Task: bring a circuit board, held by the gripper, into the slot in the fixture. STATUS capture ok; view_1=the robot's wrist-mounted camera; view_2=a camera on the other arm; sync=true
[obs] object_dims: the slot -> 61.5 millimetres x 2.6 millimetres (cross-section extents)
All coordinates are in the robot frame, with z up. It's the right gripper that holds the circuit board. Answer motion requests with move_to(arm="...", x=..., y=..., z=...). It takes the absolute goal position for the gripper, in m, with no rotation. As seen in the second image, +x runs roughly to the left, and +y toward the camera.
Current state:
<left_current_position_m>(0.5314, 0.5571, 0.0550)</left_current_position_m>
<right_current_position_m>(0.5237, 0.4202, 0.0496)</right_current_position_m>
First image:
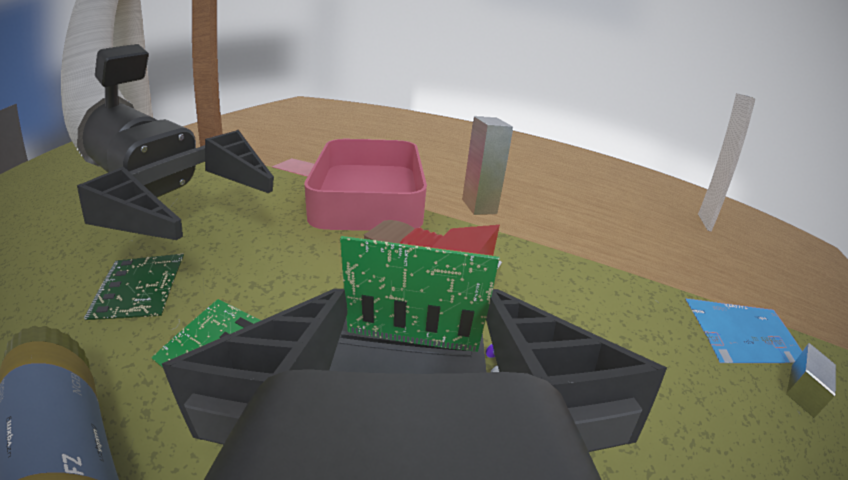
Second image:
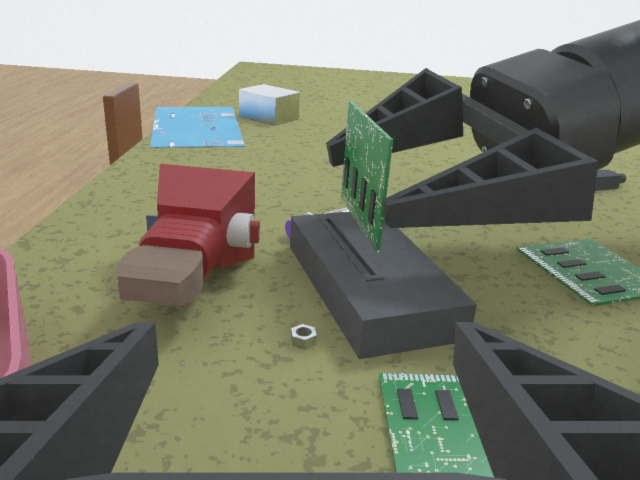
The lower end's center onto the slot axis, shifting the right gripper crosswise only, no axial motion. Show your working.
Now at (0.5237, 0.4202, 0.0496)
Move by (0.0039, 0.0064, 0.0000)
x: 0.5237 + 0.0039 = 0.5276
y: 0.4202 + 0.0064 = 0.4266
z: 0.0496 + 0.0000 = 0.0496
Answer: move_to(arm="right", x=0.5276, y=0.4266, z=0.0496)

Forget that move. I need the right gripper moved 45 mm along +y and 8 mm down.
move_to(arm="right", x=0.5237, y=0.4652, z=0.0416)
